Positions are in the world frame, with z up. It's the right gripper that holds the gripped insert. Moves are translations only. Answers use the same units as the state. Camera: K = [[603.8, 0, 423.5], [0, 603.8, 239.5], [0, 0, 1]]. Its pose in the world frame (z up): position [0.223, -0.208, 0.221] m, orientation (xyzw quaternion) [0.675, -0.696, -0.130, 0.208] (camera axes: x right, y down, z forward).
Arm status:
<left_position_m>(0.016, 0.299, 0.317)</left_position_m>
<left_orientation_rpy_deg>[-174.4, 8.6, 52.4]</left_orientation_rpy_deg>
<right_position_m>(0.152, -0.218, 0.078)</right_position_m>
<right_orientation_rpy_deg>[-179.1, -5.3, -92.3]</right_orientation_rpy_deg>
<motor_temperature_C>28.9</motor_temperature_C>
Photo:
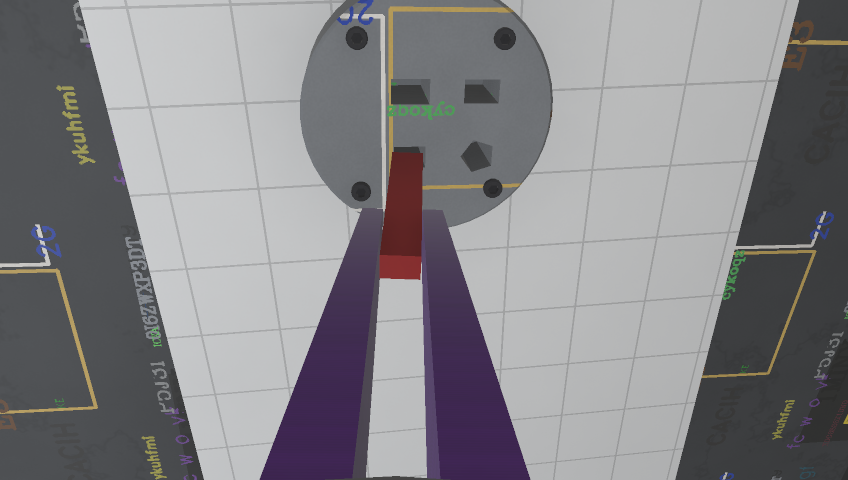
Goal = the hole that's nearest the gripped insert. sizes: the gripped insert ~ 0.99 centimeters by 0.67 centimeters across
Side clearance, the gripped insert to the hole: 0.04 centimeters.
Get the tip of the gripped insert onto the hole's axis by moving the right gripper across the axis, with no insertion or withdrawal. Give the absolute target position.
(0.150, -0.220, 0.078)
